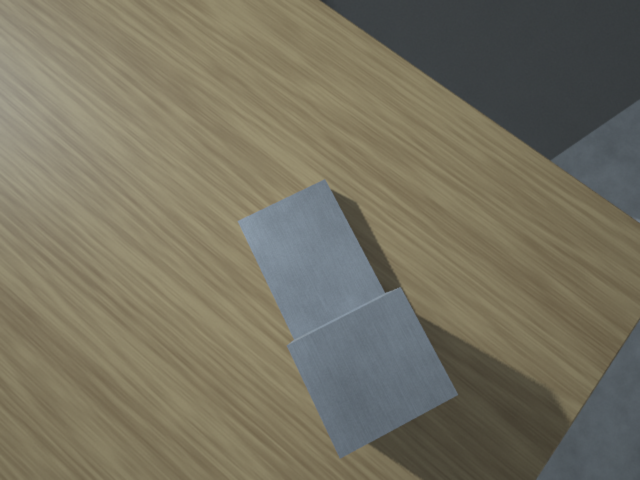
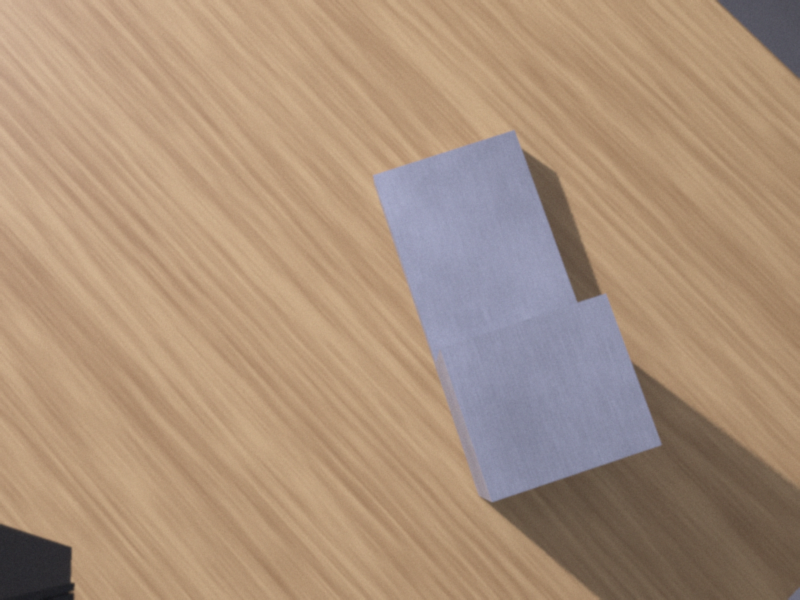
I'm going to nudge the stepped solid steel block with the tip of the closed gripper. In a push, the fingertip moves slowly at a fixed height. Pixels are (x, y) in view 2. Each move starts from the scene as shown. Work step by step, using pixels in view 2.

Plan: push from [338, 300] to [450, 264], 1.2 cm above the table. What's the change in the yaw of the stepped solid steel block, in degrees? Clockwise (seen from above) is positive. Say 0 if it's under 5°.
Center of mass: [521, 361]
Looking along the push, its line passes 4.6 cm left of the center of mass.
Pushing on the left turns it clockwise.
Answer: 18

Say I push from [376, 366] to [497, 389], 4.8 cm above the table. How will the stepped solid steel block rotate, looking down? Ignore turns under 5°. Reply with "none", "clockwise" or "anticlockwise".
Center of mass: [521, 361]
Looking along the push, its line passes 1.4 cm right of the center of mass.
Pushing on the right turns it counterclockwise.
Answer: anticlockwise

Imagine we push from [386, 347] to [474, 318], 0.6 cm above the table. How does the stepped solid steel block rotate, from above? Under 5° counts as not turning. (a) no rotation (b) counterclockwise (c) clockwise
Center of mass: [521, 361]
Looking along the push, its line passes 2.3 cm left of the center of mass.
Pushing on the left turns it clockwise.
Answer: c

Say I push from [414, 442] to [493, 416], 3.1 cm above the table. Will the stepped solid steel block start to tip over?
Center of mass: [521, 361]
The push is 3.1 cm up, and the edge of the base is 3.1 cm past the center of mass.
Tipping takes table friction over about 1.0, and most tables have less.
Answer: No.

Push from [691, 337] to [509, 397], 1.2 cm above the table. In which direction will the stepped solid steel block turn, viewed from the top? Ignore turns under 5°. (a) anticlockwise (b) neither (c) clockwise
Center of mass: [521, 361]
Looking along the push, its line passes 1.1 cm left of the center of mass.
Pushing on the left turns it clockwise.
Answer: c
